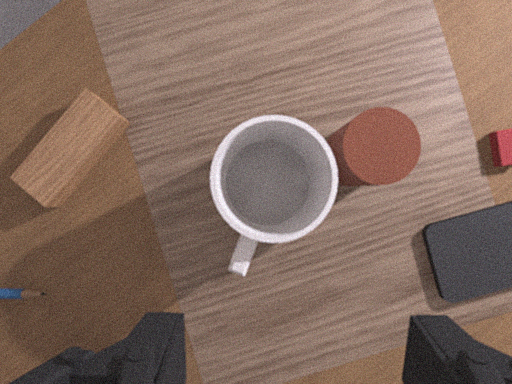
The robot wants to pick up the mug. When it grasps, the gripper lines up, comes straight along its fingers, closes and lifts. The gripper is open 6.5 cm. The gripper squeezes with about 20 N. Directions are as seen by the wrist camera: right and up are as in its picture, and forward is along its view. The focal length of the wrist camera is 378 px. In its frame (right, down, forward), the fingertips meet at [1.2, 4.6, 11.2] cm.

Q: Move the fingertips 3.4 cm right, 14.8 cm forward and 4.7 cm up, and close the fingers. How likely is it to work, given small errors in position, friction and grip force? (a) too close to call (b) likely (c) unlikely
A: b

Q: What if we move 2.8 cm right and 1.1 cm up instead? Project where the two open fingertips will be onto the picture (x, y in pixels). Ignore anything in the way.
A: [281, 309] and [500, 311]

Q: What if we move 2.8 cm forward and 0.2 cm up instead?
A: [200, 310] and [374, 312]

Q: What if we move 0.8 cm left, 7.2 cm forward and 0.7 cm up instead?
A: [196, 272] and [330, 273]

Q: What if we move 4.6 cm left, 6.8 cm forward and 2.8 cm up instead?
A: [115, 228] and [251, 229]

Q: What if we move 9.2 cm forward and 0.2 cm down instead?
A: [217, 280] and [338, 281]

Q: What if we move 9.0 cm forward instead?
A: [217, 277] and [338, 278]
